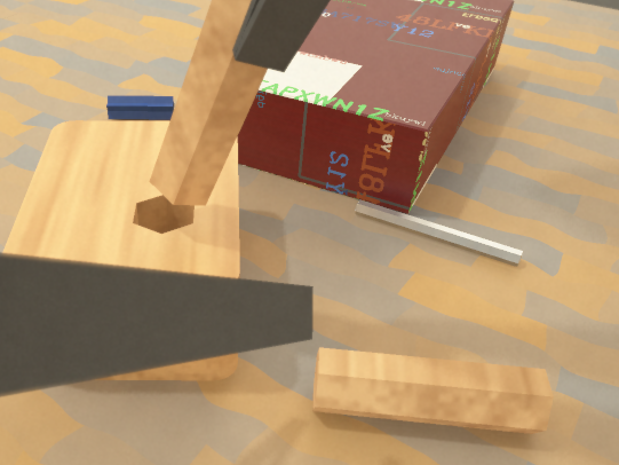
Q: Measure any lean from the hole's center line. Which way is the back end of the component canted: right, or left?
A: It's canted right.
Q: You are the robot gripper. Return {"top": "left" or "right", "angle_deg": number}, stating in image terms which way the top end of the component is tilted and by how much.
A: {"top": "right", "angle_deg": 19}
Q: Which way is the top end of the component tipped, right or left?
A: It's tipped right.
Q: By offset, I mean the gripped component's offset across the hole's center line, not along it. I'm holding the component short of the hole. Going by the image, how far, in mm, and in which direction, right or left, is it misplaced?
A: 5 mm, right
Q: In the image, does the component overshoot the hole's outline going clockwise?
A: Yes.
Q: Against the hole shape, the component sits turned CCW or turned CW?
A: CW
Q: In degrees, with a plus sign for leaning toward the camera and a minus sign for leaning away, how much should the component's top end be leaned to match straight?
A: -11°
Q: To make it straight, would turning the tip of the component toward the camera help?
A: Yes
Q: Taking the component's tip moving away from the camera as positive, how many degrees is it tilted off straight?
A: 11°
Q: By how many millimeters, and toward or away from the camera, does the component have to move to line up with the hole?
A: 3 mm away from the camera.
